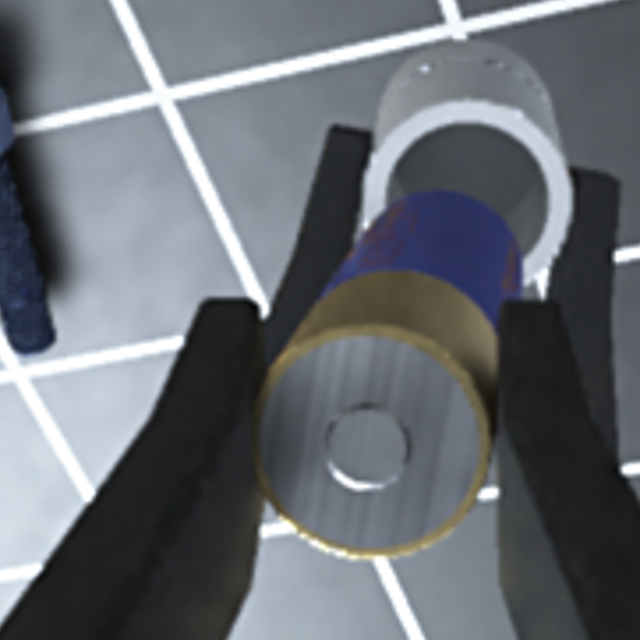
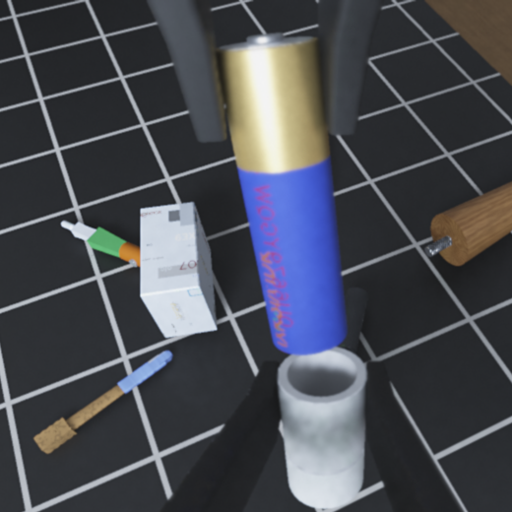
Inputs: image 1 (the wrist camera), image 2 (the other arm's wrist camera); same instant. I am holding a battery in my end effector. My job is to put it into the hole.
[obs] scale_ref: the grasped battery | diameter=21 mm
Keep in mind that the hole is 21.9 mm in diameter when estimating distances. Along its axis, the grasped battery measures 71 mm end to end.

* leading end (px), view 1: (439, 273)
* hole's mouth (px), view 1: (467, 202)
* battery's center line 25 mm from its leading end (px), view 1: (419, 320)
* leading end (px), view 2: (310, 334)
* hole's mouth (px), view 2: (322, 372)
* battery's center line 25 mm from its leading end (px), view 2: (297, 251)
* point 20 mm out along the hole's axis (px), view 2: (320, 319)
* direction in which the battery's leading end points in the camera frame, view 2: [0.09, 0.81, 0.58]
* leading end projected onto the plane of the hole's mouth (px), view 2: (312, 383)
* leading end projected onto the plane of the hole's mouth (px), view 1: (440, 234)
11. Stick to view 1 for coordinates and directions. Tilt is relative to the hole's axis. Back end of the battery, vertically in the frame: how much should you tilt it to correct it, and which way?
4.0°, down
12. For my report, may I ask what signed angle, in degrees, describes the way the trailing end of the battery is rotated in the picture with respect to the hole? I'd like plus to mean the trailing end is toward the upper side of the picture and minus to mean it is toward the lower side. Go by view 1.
+4.0°
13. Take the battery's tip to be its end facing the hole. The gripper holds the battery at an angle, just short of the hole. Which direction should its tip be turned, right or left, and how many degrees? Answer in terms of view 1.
Left, 4.3 degrees
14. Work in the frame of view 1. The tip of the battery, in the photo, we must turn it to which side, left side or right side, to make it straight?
left
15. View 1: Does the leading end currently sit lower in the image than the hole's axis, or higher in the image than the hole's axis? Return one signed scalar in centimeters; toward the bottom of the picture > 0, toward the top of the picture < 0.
0.44
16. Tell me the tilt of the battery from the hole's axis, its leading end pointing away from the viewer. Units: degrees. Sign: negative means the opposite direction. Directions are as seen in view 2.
-3.5
